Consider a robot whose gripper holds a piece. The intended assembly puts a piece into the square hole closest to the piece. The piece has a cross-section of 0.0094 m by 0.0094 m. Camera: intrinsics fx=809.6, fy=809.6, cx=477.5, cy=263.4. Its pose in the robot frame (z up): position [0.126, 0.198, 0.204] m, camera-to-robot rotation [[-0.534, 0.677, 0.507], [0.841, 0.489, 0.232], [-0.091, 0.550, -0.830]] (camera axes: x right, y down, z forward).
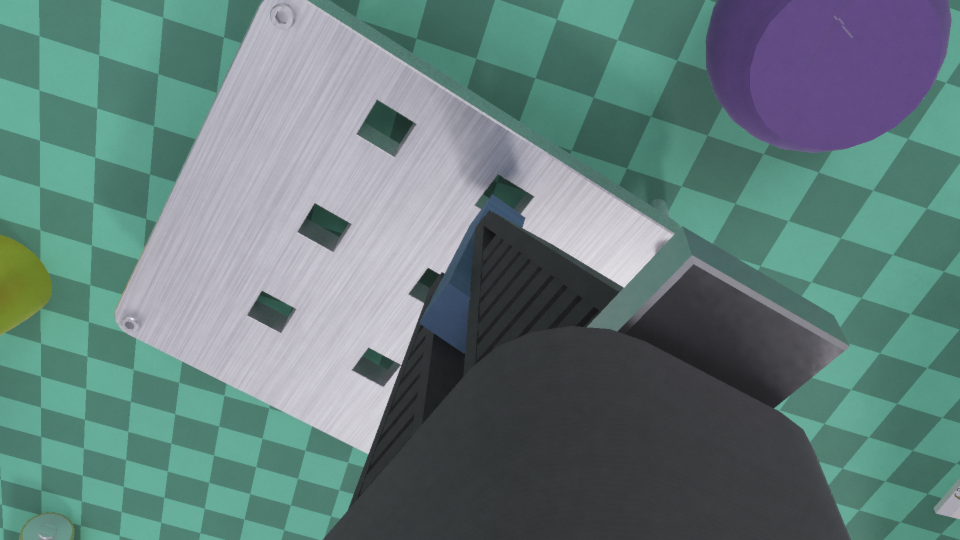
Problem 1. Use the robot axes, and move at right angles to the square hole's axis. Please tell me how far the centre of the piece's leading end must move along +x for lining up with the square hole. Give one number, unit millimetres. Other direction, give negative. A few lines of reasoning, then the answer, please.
Move right ≈ 0.9 mm, along [-0.45, 0.89, 0.00]
Move farther from the camera ≈ -1.8 mm, along [0.89, 0.45, 0.00]
x: 0.9 × -0.45 + -1.8 × 0.89 = -2.0 mm
Answer: -2.0

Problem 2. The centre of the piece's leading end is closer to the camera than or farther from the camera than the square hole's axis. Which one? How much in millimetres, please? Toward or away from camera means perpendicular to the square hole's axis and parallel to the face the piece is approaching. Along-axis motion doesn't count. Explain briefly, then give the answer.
Leading end at (497, 221), square hole at (504, 201)
Gap along the axis ≈ 6.8 mm
Pushed straight in, it lands at (499, 207)
Its miss has a component of 6.6 px farther from the camera
Scale that way ≈ 3.67 px/mm
Offset = 6.6 / 3.67 = 1.8 mm
Answer: Farther, 1.8 mm

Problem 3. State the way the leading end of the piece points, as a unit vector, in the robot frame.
[0.15, 0.17, -0.98]

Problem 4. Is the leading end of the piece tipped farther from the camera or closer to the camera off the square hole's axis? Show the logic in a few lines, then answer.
Leading end at (497, 221)
50 mm back along its center line: (460, 310)
If it were straight, that would be at (477, 362)
The difference has a component of 45.1 px closer to the camera
At about 4.4 px/mm, that's 45.1 / 4.4 = 10.2 mm
Its tail end leans asin(10.2 / 50) = 12° that way, so its leading end points farther from the camera
Answer: Farther

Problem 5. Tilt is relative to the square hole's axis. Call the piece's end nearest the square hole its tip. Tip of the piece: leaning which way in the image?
Right

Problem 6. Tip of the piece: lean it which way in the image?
Left

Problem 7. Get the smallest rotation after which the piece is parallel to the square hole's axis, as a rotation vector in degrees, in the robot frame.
[-10, 8, 0]

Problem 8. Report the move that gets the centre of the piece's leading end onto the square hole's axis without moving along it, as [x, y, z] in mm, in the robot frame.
[-2.0, 0.0, 0.0]
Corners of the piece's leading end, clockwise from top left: (492, 194), (525, 217), (502, 248), (469, 225)
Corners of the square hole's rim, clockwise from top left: (497, 174), (533, 196), (509, 226), (474, 205)
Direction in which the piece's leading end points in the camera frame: [0.15, -0.36, 0.92]
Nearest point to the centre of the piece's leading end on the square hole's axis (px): (502, 215)
